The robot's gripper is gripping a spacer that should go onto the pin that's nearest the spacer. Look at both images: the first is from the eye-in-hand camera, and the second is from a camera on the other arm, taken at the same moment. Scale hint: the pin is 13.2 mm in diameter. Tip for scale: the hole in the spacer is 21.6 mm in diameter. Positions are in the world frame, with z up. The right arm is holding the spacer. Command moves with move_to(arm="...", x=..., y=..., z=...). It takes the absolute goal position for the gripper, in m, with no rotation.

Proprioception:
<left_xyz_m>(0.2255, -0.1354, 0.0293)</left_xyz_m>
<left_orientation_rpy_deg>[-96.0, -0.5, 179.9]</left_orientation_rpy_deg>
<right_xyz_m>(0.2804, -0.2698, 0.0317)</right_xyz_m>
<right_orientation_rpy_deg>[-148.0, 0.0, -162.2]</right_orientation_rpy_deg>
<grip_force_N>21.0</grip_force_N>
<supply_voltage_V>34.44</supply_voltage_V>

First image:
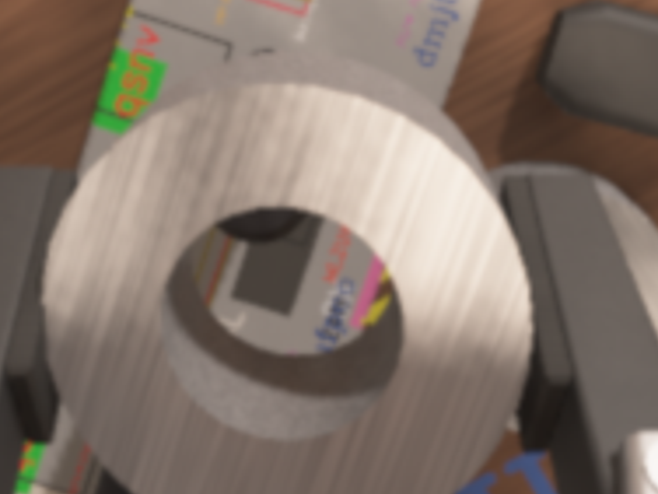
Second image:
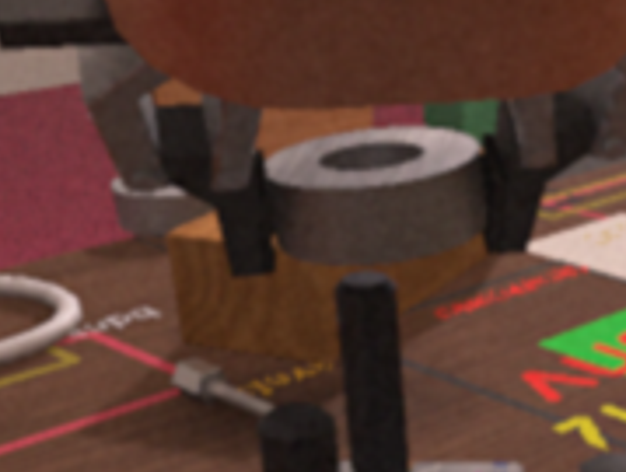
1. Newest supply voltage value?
34.44 V
